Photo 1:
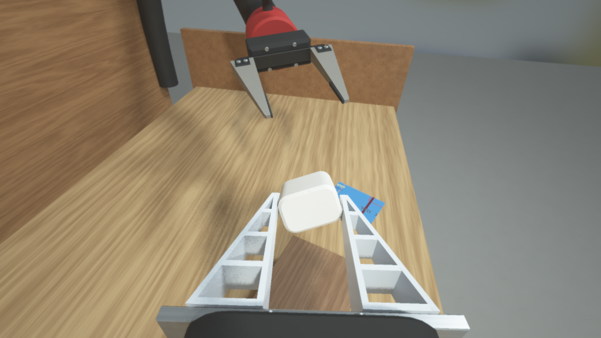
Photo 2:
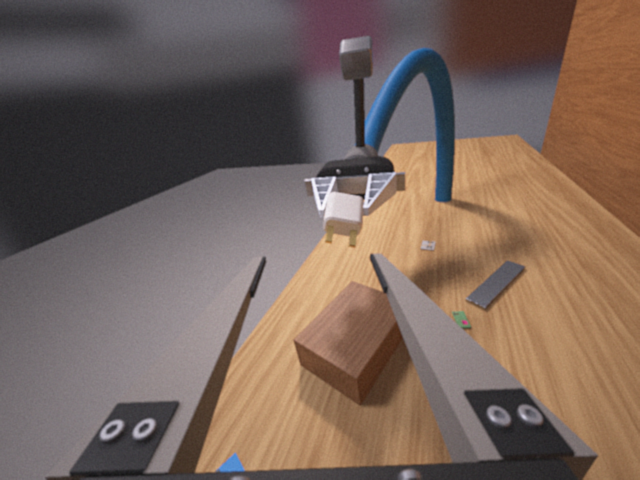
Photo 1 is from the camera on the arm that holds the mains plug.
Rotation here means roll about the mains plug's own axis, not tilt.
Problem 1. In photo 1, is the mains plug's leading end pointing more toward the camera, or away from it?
Away

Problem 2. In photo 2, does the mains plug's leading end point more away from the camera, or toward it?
Toward

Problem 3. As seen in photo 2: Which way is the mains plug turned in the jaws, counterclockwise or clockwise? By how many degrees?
Clockwise, 19°
